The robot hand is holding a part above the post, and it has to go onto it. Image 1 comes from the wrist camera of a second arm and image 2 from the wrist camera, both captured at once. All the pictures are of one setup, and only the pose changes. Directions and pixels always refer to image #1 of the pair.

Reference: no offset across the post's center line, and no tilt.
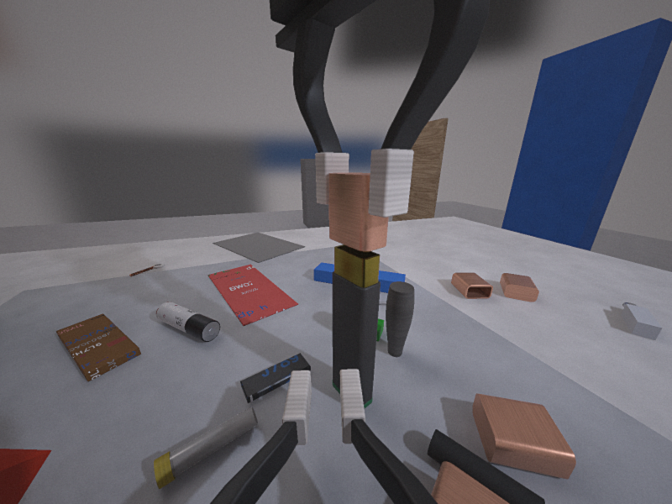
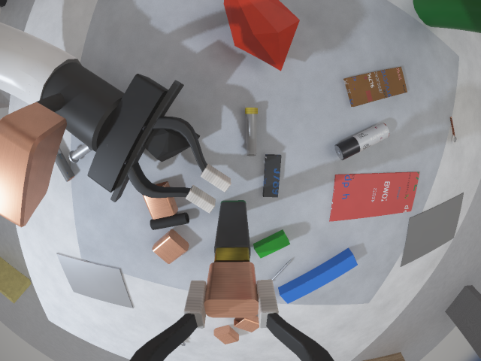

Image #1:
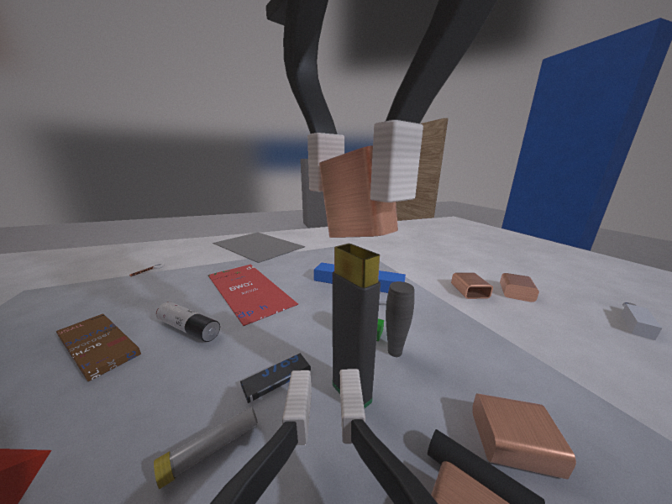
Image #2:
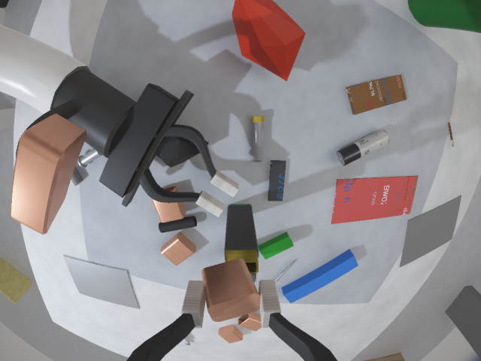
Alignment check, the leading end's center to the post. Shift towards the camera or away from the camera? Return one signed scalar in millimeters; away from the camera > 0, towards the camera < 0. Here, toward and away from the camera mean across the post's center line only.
+14.1
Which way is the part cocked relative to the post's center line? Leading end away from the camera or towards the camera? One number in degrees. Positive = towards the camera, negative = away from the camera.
+10
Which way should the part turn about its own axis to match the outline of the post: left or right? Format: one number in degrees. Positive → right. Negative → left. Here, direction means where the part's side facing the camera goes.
-10
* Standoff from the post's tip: 13.0 mm

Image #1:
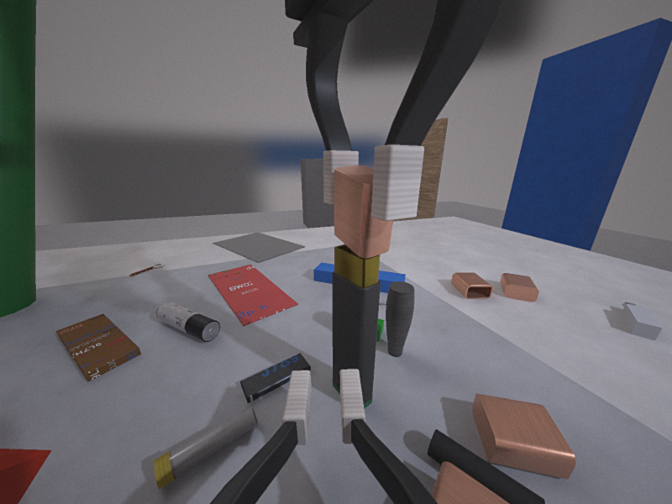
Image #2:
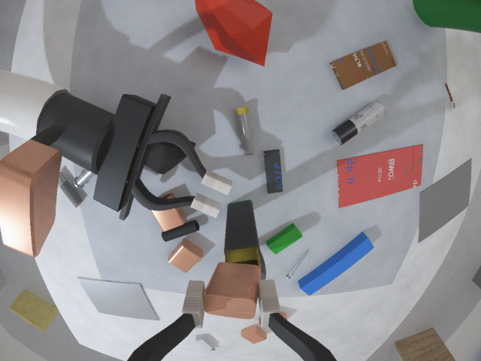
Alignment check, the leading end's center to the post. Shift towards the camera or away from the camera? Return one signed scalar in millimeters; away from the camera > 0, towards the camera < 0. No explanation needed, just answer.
+2.7
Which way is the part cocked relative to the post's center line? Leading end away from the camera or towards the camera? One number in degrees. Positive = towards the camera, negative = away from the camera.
-12
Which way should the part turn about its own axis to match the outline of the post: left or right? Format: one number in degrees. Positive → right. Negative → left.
+9
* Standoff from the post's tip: 6.1 mm
